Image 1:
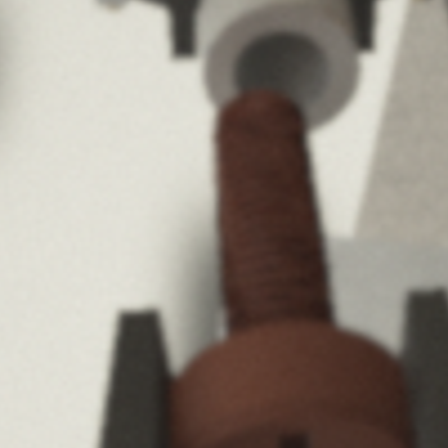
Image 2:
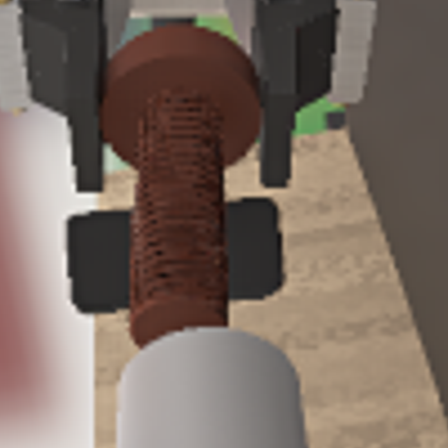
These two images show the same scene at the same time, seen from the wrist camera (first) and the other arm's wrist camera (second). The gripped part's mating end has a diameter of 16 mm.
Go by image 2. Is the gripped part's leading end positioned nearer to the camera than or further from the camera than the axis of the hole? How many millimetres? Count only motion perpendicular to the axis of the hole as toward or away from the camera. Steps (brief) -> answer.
Image 2: leading end at (178, 331), hole at (209, 392)
Image 1: leading end at (259, 124), hole at (281, 74)
Let g be the gap along the axis, d the offset away from image 2's camera, and s the offset to the right in image 2
s ≈ -4.3 mm
In image 2 it looks 9.7 mm out along the axis: 0.72 g - 0.7 d - 0.01 s = 9.7
In image 1 it looks 7.7 mm out along the axis: 0.51 g - 0.86 d + 0.07 s = 7.7
Solving: g = 10.3 mm, d = -3.2 mm
=> Nearer, 3.2 mm
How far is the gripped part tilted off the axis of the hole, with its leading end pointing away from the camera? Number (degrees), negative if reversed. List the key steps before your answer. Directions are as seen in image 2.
Leading end at (178, 331)
50 mm back along its center line: (180, 128)
If it were straight, that would be at (175, 157)
The difference has a component of 30.5 px nearer to the camera
At about 4.44 px/mm, that's 30.5 / 4.44 = 6.9 mm
Its rear end leans asin(6.9 / 50) = 8° that way, so its leading end points further from the camera
=> +8
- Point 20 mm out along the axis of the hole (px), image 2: (204, 305)
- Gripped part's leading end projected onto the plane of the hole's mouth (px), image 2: (179, 378)
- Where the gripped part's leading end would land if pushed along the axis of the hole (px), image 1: (256, 91)
